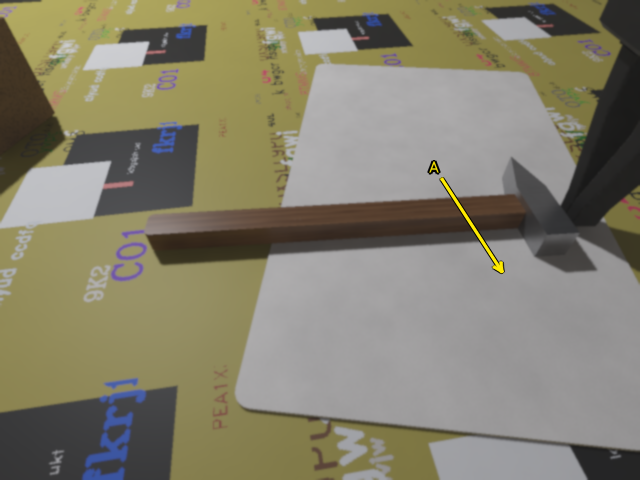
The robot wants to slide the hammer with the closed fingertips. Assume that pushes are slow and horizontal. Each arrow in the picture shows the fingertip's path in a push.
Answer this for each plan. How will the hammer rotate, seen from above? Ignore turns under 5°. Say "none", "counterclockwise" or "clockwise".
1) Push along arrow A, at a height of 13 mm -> counterclockwise
